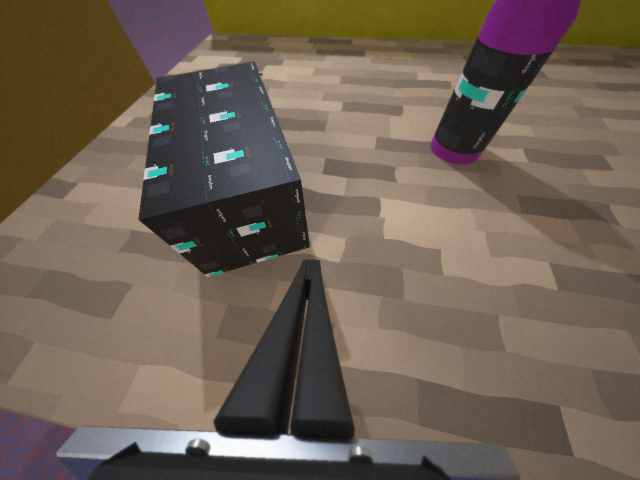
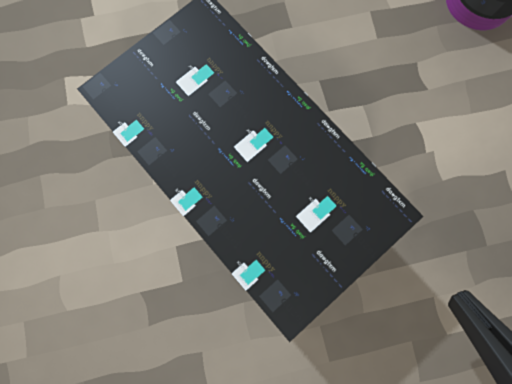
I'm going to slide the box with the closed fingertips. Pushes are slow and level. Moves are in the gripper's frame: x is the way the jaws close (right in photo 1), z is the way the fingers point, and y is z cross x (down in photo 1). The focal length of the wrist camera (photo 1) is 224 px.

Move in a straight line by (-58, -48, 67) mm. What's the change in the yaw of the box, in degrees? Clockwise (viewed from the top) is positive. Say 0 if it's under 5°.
0

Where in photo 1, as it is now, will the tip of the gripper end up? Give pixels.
(245, 174)

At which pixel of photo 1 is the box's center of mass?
(232, 161)

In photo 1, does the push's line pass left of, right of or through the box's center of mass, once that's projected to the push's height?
Through it

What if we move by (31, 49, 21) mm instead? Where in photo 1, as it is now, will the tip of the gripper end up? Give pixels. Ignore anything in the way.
(354, 310)

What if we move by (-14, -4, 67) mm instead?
(301, 226)
